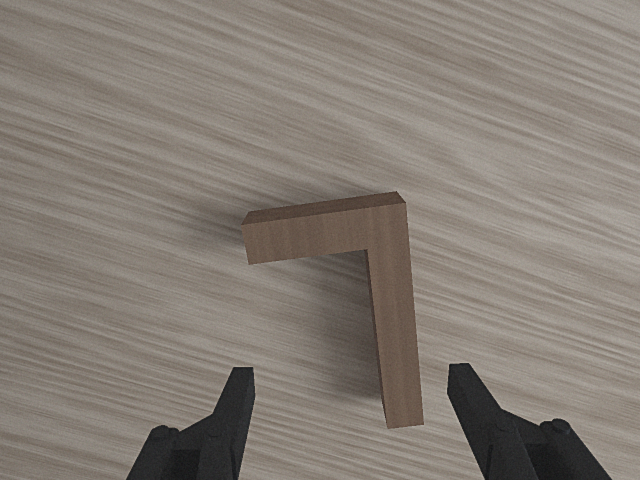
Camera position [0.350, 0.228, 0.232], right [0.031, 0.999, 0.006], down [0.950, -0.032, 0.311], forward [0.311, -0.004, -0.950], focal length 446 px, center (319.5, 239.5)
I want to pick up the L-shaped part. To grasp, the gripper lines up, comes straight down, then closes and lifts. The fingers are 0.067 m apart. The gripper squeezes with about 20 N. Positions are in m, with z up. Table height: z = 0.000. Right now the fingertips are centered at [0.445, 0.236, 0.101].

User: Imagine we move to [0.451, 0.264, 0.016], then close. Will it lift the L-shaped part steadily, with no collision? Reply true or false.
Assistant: true

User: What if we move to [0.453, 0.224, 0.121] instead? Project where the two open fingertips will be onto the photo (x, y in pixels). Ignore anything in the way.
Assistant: [207, 448] and [424, 444]

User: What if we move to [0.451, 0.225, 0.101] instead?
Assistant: [224, 399] and [415, 395]

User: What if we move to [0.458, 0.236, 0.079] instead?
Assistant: [264, 376] and [430, 373]

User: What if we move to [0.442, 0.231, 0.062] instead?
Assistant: [253, 321] and [410, 319]
